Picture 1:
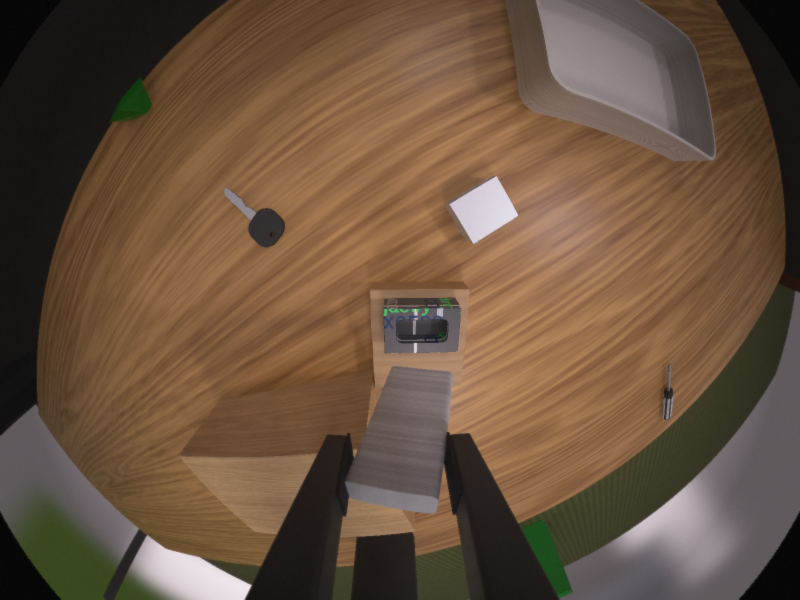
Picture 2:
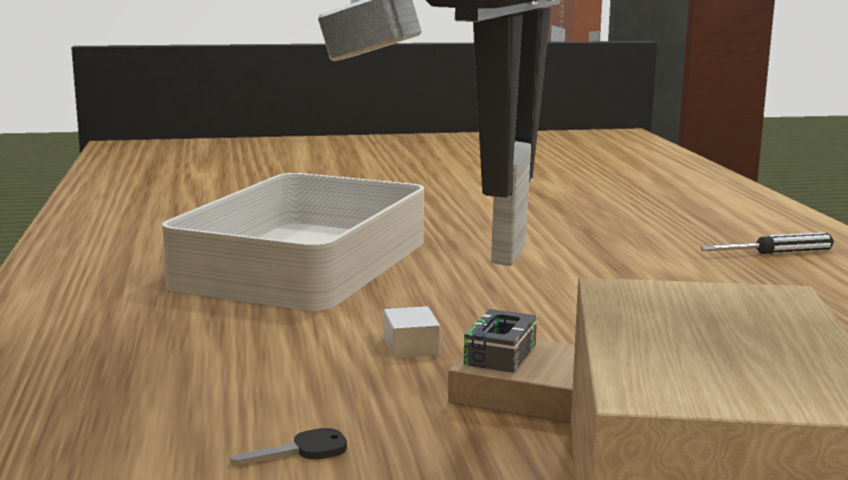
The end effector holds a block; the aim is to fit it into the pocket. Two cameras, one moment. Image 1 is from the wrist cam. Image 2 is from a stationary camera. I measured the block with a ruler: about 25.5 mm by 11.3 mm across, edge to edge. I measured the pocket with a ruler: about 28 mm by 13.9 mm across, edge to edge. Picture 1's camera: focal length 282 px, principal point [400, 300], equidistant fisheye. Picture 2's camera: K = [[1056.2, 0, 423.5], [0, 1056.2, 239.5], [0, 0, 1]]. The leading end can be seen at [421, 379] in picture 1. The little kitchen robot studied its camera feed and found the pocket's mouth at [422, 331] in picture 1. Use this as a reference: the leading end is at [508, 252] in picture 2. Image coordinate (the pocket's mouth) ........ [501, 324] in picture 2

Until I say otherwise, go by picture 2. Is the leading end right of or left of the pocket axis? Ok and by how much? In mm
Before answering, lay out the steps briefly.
Leading end at [508, 252], pocket at [501, 324]
Gap along the axis ≈ 39.6 mm
Pushed straight in, it lands at [506, 327]
Its miss has a component of 4.8 px right
Scale that way ≈ 1.96 px/mm
Offset = 4.8 / 1.96 = 2.4 mm
=> 2.4 mm right
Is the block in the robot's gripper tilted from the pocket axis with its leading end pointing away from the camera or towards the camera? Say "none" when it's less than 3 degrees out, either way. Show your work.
If it were straight, the block would be seen about 73° from end-on
It's seen about 60° from end-on
Its back end leans 73 - 60 = 13° towards the camera, so its leading end points away from the camera
=> Away
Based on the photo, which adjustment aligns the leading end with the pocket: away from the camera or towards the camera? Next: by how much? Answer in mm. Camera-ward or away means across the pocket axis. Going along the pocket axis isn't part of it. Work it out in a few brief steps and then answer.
Picture 2: leading end at [508, 252], pocket at [501, 324]
Picture 1: leading end at [421, 379], pocket at [422, 331]
Let g be the gap along the axis, d the offset away from picture 2's camera, and s the offset to the right in picture 2
s ≈ 2.4 mm
In picture 2 it looks 35.6 mm out along the axis: 0.94 g + 0.35 d = 35.6
In picture 1 it looks -4.3 mm across the axis (right is positive): 1.0 d + 0.08 s = -4.3
Solving: g = 39.5 mm, d = -4.5 mm
=> 4.5 mm away
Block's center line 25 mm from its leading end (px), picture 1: [410, 424]
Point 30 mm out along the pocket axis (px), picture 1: [428, 360]
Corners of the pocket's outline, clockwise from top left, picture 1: [395, 319], [449, 318], [447, 342], [395, 343]
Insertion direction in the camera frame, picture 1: [-0.01, -0.31, 0.95]
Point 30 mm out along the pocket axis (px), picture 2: [503, 268]
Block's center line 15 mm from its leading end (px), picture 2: [509, 226]
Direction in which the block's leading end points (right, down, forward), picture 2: [0.00, 0.87, 0.49]
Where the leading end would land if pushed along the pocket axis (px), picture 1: [415, 337]
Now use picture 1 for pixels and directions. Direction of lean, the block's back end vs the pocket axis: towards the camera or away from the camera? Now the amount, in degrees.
2 degrees away
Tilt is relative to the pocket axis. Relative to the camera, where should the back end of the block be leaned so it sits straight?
Toward the camera
